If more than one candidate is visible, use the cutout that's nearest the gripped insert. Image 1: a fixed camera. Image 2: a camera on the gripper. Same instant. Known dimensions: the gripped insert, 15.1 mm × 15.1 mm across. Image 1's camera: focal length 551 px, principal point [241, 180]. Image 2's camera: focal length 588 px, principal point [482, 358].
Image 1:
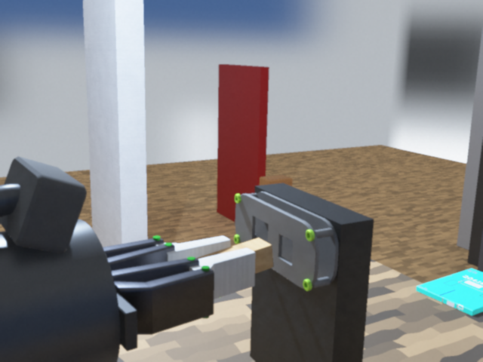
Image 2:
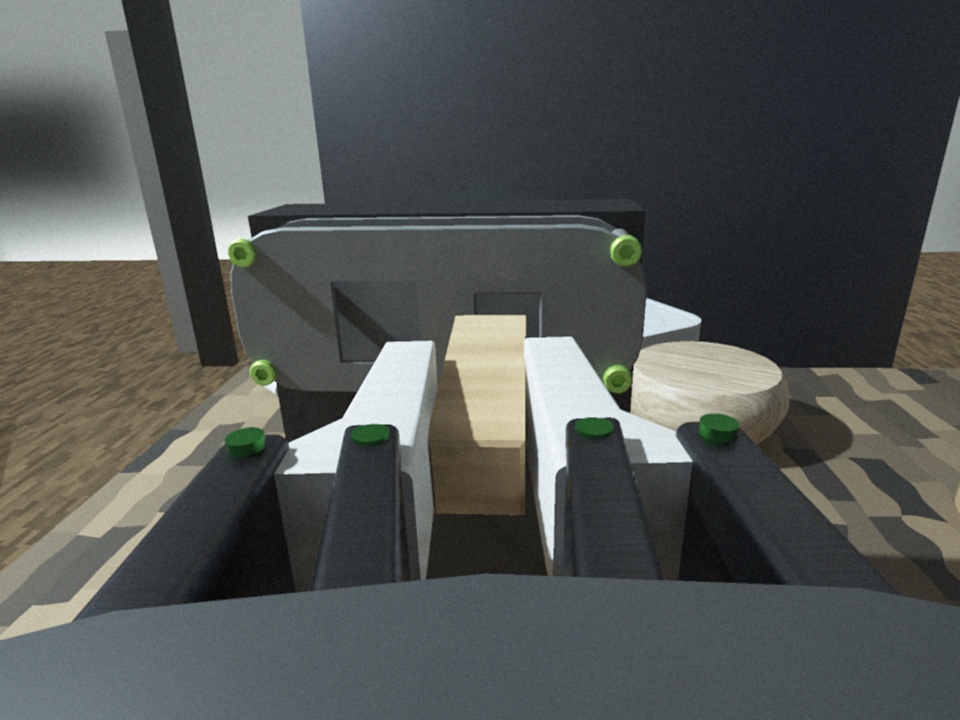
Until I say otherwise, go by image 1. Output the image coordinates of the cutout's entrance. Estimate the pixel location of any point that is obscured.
[285, 249]
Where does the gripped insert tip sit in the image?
[266, 251]
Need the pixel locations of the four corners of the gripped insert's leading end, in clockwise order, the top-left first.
[260, 238], [271, 245], [273, 265], [262, 258]
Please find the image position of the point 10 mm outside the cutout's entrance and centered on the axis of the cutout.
[271, 251]
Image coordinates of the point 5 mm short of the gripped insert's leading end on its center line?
[260, 254]
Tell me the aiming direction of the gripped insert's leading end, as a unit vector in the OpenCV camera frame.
[0.86, -0.22, 0.46]
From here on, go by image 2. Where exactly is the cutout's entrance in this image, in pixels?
[507, 324]
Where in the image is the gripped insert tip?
[491, 344]
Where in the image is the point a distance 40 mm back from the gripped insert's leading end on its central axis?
[479, 457]
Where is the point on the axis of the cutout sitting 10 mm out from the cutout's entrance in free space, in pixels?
[504, 338]
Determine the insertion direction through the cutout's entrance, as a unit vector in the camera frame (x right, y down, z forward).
[0.11, -0.37, 0.92]
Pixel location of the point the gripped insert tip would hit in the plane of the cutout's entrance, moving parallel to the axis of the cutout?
[496, 327]
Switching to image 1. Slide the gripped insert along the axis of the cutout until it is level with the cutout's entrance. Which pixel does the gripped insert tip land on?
[282, 249]
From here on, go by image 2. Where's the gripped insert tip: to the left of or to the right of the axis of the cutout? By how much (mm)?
left, 2.6 mm
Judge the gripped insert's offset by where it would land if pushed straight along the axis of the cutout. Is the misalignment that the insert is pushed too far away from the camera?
Yes
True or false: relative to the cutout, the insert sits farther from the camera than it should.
True
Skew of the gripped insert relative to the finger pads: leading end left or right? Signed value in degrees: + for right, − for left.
4.7
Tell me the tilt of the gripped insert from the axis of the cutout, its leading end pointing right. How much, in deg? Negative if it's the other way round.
-3.8
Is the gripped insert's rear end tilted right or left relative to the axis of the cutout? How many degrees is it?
right, 3.8°
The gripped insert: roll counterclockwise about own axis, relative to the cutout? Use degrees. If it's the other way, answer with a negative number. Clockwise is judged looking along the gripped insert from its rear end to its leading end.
0.0
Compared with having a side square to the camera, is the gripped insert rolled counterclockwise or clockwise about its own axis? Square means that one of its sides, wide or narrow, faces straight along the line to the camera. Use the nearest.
counterclockwise
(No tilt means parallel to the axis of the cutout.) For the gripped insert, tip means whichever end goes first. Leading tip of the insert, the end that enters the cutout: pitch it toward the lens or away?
Away
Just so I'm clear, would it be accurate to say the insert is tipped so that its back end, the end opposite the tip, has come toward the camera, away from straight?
No
